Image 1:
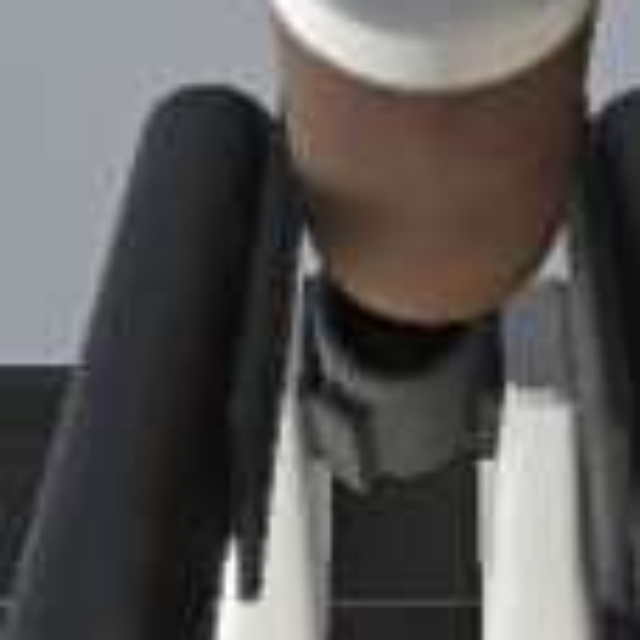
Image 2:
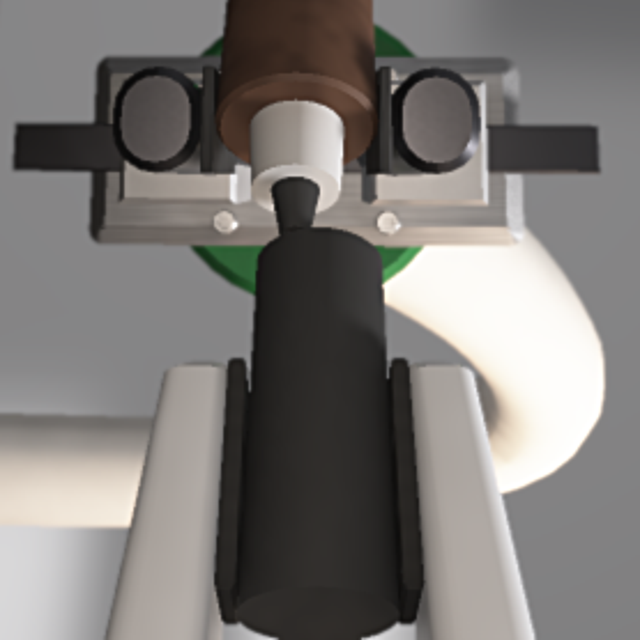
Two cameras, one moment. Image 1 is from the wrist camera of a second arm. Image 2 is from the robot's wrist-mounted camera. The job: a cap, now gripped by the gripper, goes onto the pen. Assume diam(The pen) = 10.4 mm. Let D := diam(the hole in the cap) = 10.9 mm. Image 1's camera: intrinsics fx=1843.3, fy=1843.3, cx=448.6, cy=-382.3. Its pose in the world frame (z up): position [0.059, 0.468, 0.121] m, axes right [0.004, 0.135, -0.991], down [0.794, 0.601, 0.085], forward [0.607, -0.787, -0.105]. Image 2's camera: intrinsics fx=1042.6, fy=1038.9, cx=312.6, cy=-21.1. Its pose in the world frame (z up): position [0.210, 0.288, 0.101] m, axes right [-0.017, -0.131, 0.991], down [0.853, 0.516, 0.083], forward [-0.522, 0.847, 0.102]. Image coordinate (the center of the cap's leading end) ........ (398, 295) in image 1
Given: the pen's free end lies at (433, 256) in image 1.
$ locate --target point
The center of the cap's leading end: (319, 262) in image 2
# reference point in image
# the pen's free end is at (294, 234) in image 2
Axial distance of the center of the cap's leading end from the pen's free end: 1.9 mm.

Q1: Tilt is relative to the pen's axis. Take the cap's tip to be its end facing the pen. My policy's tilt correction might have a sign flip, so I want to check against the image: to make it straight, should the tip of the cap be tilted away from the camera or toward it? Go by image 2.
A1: The tip should be tilted toward the camera.

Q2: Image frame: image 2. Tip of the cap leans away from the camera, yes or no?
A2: Yes

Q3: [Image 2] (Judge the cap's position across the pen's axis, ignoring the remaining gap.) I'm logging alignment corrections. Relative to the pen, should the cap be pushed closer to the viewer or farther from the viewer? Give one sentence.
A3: It should be pushed closer to the viewer.

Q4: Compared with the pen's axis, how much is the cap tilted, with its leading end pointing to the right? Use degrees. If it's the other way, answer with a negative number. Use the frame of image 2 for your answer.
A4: 0
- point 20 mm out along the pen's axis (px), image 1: (433, 342)
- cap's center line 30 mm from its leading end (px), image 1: (404, 391)
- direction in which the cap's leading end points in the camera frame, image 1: [0.01, -0.58, -0.82]
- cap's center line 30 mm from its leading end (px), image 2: (318, 587)
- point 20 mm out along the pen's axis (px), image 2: (290, 434)
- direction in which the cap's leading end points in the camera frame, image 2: [0.01, -0.66, 0.75]
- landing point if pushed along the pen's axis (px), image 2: (319, 246)
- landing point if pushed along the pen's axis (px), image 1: (398, 286)

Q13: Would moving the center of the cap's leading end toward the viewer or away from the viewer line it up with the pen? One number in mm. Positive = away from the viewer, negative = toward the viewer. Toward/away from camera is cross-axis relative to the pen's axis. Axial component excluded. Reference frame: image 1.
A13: 2

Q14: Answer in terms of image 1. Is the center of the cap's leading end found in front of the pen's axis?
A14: yes
